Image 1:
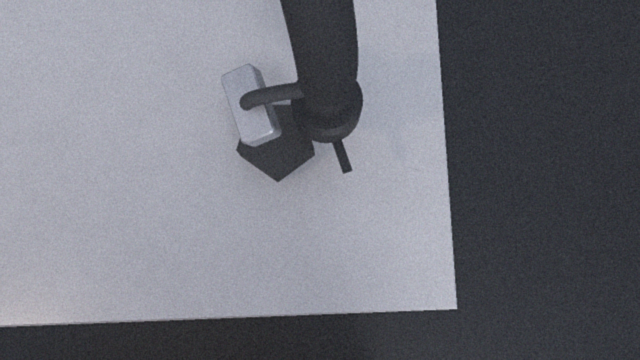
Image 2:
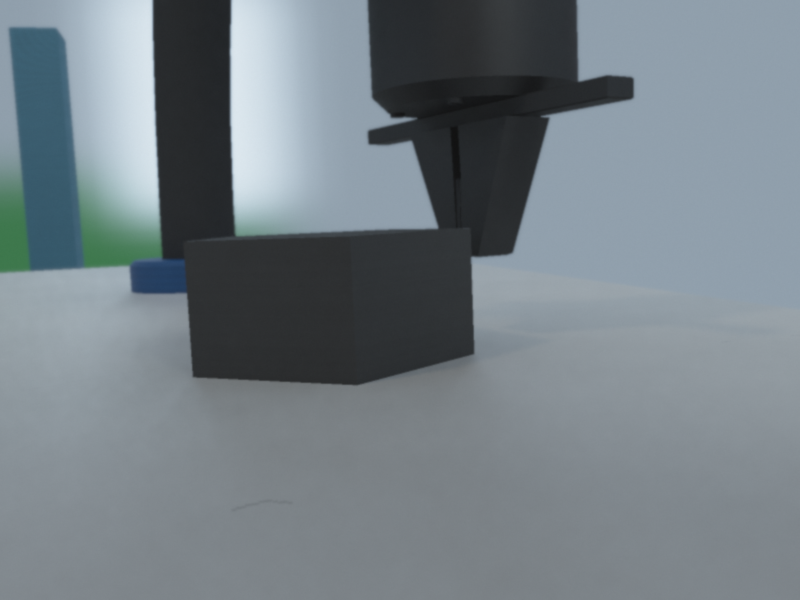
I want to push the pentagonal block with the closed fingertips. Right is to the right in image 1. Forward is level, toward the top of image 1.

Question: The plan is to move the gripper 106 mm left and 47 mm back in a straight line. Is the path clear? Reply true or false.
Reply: false
